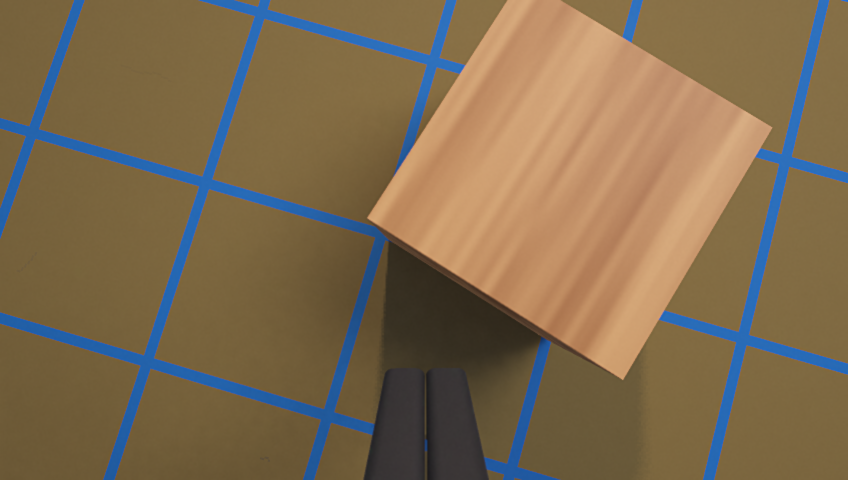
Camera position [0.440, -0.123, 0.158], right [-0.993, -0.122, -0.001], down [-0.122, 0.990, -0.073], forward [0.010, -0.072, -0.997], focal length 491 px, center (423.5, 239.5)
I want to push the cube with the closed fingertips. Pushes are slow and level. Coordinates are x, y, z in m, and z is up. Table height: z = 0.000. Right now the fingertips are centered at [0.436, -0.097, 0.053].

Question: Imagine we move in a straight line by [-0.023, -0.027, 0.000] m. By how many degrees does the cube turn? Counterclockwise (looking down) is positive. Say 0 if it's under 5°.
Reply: 15

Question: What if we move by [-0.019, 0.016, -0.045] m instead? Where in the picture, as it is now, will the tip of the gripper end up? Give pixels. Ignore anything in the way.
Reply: [483, 424]

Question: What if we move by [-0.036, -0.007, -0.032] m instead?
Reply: [558, 360]

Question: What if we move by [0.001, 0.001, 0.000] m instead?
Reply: [419, 403]

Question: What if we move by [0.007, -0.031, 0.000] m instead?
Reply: [411, 251]

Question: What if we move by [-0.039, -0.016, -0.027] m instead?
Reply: [576, 333]

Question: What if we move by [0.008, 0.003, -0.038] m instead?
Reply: [397, 374]

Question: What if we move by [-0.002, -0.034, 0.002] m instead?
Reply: [454, 241]
